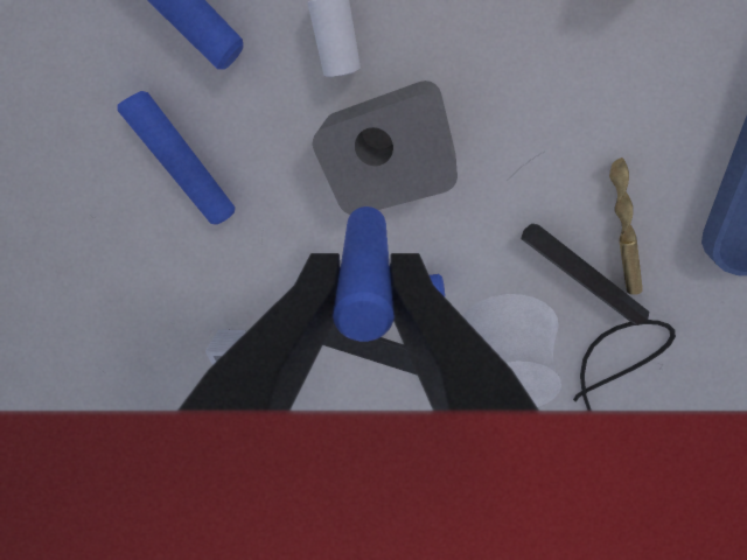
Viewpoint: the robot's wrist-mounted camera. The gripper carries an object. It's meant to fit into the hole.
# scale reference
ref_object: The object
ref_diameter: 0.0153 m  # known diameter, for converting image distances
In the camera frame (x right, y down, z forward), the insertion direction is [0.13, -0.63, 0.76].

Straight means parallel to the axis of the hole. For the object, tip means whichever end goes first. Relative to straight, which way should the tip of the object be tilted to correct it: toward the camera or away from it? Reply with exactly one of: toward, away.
toward
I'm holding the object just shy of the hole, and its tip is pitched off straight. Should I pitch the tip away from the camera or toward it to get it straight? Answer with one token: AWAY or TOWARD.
TOWARD
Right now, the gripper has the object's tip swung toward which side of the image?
Left
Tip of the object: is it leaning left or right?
Left.
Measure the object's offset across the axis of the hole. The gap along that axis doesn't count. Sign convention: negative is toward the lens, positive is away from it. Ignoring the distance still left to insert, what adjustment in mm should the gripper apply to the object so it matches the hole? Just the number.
-21.4
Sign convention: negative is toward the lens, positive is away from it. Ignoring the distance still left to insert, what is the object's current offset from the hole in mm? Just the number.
21.4
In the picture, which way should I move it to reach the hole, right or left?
left
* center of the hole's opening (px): [373, 147]
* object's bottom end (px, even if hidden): [366, 223]
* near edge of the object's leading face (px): [370, 209]
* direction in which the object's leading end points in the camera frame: [0.00, -0.50, 0.86]
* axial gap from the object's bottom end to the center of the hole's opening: 22.2 mm
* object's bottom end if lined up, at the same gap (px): [365, 170]
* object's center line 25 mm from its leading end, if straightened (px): [356, 261]
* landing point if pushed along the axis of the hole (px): [373, 197]
